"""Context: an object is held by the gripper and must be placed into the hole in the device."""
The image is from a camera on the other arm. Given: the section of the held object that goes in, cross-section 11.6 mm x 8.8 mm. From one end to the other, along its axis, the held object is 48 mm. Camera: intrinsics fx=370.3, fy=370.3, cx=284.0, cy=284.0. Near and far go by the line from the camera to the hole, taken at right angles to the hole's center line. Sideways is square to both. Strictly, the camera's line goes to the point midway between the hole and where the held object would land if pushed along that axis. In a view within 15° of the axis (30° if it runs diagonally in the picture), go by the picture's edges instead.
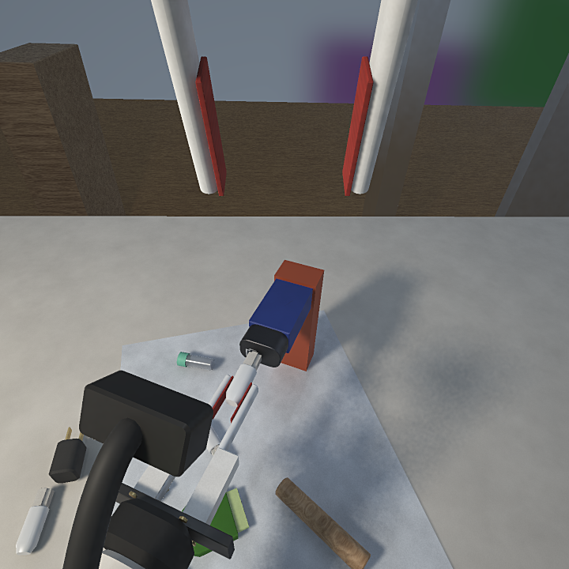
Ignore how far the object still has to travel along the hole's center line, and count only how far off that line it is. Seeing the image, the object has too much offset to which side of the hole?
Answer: The right

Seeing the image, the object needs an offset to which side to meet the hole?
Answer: The left

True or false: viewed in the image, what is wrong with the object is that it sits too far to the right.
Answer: True

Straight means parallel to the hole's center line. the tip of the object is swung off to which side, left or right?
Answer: left

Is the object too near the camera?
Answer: Yes

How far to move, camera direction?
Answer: 2.4 mm away from the camera.

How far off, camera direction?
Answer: 2.4 mm too close to the camera.
